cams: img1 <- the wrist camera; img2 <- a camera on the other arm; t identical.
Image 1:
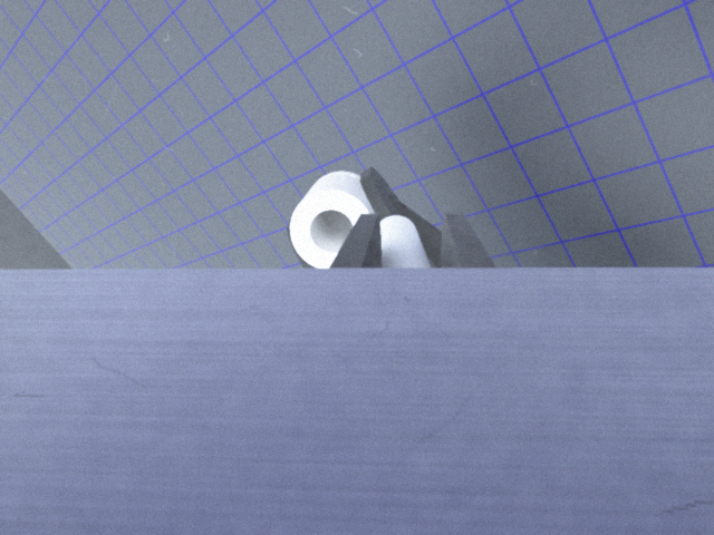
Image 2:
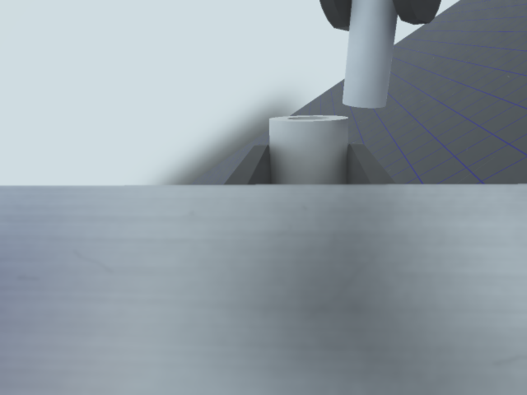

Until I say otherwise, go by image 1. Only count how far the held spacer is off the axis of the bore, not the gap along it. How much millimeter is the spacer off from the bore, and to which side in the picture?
13.5 mm to the right

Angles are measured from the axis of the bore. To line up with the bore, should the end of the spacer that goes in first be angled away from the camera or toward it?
away

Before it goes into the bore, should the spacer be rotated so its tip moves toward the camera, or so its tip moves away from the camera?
It should be rotated so its tip moves away from the camera.

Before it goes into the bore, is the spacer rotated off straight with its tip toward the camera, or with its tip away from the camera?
It's rotated with its tip toward the camera.

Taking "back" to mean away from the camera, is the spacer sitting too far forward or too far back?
too far forward

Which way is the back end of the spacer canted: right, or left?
It's canted right.
